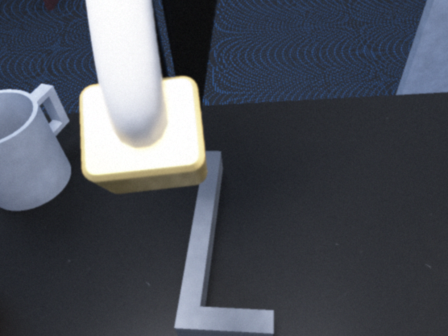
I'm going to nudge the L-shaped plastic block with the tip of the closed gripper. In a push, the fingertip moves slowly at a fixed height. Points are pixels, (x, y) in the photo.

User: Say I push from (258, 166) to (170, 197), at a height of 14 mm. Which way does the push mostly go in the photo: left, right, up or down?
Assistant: left

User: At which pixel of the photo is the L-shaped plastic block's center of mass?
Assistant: (210, 252)

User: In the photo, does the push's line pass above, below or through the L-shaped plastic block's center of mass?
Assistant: Above it

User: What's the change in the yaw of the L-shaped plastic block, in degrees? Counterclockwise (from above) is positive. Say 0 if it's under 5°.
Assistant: 26
